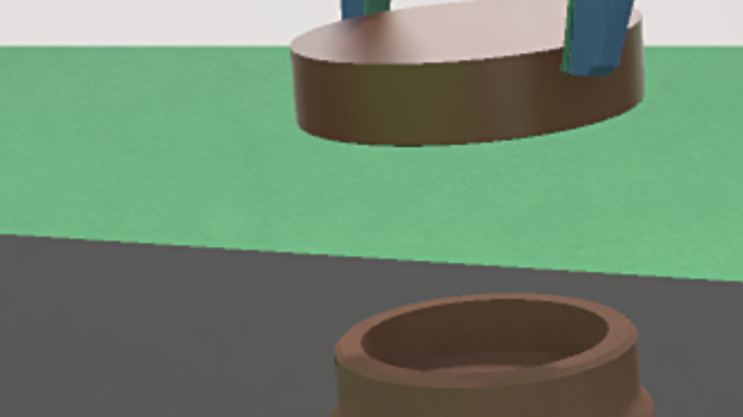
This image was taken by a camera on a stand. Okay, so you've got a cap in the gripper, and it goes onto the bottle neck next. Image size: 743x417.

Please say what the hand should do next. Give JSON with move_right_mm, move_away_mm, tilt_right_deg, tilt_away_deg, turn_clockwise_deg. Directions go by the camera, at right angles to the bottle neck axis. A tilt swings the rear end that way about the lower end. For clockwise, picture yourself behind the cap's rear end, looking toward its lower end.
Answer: {"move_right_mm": 0.1, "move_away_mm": -0.1, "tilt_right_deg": 0, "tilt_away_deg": 0, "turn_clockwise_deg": 0}
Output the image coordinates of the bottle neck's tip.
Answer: (483, 334)
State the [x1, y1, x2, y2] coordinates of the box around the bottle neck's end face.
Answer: [340, 293, 630, 379]
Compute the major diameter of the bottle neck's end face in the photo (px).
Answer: 291
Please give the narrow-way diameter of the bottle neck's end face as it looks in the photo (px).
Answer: 85
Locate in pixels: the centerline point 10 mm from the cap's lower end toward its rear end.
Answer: (463, 43)
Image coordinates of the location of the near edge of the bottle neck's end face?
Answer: (486, 379)
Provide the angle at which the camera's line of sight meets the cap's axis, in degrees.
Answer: 78
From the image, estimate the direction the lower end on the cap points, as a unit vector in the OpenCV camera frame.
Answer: [0.12, 0.95, 0.28]
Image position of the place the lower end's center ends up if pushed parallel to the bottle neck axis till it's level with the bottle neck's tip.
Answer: (482, 334)
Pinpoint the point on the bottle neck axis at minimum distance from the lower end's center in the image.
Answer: (468, 107)
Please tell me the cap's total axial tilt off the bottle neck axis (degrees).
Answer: 0
